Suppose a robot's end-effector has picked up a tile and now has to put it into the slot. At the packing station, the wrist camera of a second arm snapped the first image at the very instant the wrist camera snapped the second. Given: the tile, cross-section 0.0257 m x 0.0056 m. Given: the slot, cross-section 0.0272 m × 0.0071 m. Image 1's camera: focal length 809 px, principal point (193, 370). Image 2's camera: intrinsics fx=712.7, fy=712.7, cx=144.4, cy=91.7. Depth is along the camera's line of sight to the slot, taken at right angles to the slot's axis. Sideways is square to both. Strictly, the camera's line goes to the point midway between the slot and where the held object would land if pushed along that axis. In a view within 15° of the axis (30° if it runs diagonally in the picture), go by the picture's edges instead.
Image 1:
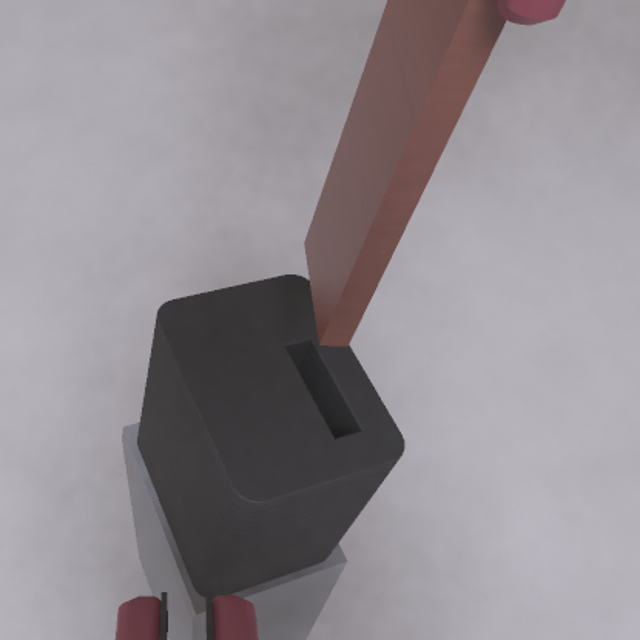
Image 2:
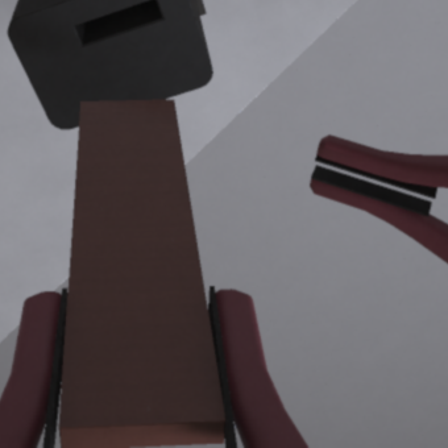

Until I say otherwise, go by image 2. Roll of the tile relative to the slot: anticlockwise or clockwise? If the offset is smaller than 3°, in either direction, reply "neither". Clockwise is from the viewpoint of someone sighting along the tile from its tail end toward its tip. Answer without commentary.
clockwise
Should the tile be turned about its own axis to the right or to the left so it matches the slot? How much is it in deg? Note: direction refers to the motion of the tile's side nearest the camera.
19° left
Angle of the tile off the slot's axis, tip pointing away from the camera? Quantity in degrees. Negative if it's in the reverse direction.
-1
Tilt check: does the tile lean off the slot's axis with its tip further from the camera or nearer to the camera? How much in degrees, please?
1° nearer
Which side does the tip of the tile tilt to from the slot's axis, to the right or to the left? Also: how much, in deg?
1° left
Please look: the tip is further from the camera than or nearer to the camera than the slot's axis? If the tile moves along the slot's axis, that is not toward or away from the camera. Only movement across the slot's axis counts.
further
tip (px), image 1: (324, 293)
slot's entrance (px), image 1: (322, 386)
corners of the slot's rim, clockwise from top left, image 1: (285, 345), (311, 338), (362, 429), (335, 437)
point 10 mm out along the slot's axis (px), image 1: (334, 362)
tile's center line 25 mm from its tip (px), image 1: (361, 202)
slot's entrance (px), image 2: (118, 22)
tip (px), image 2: (127, 108)
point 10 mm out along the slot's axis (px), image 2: (118, 35)
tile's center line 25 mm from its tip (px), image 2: (130, 161)
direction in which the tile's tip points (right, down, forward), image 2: [-0.04, -0.49, 0.87]
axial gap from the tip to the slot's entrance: 37.0 mm
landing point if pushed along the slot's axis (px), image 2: (127, 51)
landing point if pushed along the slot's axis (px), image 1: (282, 393)
